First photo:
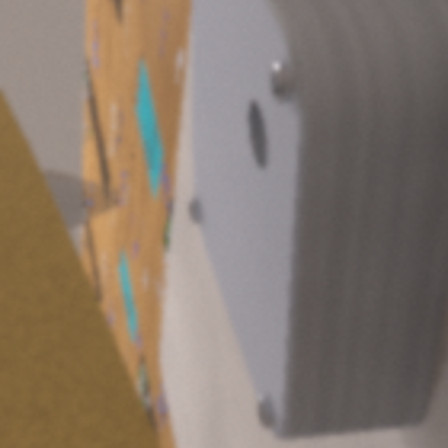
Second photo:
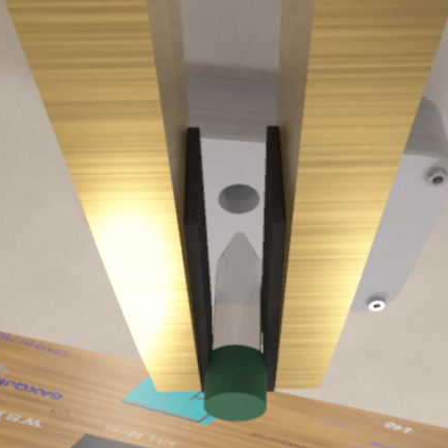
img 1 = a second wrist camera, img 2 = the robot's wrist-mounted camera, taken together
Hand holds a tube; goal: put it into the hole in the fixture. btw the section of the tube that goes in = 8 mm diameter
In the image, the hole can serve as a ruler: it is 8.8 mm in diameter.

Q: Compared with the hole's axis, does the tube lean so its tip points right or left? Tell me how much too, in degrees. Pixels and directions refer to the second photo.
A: Right, 2°
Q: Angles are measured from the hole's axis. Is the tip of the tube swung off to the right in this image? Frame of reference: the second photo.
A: Yes.
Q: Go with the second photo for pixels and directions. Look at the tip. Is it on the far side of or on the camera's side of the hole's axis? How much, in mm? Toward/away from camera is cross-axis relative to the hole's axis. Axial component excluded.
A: Camera's side, 10.1 mm
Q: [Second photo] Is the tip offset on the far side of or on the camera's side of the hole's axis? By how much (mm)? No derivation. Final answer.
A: Camera's side, 10.1 mm
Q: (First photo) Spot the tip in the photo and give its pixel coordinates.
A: (116, 197)
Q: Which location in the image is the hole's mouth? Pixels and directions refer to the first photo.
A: (257, 135)
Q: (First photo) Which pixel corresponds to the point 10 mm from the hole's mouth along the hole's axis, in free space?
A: (176, 146)
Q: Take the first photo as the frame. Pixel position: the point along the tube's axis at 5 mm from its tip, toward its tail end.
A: (73, 201)
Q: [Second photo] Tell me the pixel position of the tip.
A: (239, 235)
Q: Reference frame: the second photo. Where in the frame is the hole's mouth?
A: (238, 199)
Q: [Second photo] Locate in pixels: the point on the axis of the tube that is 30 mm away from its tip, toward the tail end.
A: (236, 379)
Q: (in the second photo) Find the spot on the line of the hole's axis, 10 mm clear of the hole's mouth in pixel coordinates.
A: (239, 235)
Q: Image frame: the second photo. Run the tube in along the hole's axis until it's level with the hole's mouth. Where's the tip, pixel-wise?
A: (238, 162)
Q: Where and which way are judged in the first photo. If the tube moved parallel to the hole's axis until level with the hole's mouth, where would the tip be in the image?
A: (280, 175)
